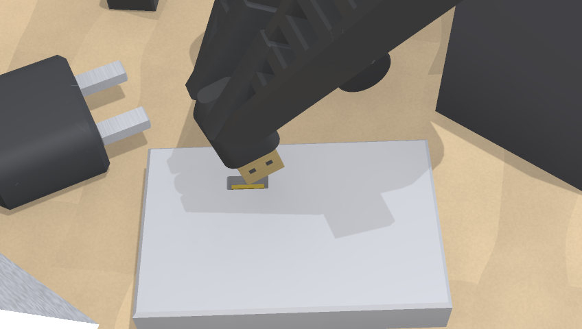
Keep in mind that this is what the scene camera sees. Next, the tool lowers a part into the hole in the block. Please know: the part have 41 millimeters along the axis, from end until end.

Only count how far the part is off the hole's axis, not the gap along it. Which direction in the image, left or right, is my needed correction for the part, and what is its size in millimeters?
Left, 5 mm

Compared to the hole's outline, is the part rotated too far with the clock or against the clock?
against

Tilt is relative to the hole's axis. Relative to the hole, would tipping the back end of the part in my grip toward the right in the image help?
Yes

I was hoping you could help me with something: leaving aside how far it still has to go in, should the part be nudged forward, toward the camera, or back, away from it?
back

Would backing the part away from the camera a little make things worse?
No

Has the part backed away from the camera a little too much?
No

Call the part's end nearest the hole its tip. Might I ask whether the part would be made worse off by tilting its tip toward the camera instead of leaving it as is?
No
